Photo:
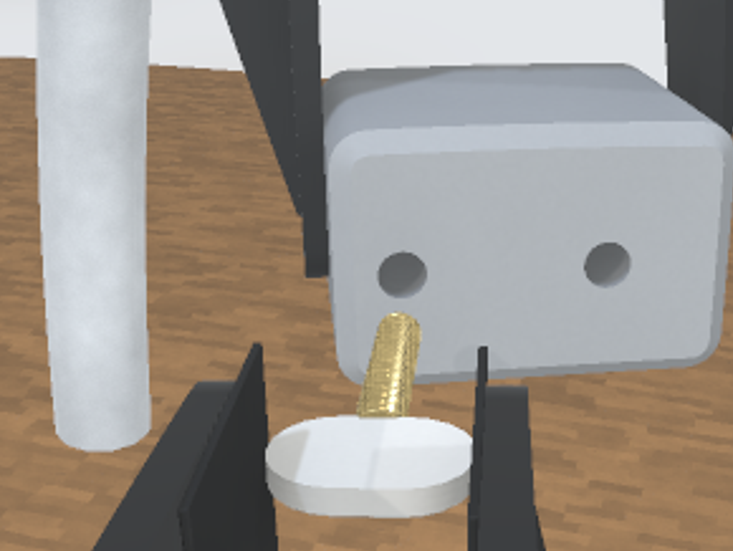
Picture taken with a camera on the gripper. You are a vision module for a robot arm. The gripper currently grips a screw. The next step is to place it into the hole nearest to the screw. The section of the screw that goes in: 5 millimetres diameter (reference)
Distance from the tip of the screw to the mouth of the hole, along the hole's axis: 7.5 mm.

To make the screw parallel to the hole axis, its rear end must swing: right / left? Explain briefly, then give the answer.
Tip at (399, 332)
30 mm back along its center line: (371, 466)
If it were straight, that would be at (432, 462)
The difference has a component of 59.9 px left
At about 11.31 px/mm, that's 59.9 / 11.31 = 5.3 mm
Its rear end leans asin(5.3 / 30) = 10° that way, so its tip points right
So: Right

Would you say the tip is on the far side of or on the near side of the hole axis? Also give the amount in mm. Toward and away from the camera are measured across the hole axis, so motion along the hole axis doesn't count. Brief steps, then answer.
Tip at (399, 332), hole at (402, 275)
Gap along the axis ≈ 7.5 mm
Pushed straight in, it lands at (393, 307)
Its miss has a component of 28.4 px to the far side
Scale that way ≈ 8.08 px/mm
Offset = 28.4 / 8.08 = 3.5 mm
So: Far side, 3.5 mm

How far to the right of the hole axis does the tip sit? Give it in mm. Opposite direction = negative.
-1.9
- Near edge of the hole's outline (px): (396, 252)
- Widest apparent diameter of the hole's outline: 50 px
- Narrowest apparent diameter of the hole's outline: 46 px
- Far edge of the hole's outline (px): (408, 297)
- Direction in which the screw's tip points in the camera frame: [0.00, -0.49, 0.87]
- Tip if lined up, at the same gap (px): (408, 298)
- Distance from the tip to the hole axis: 4.0 mm
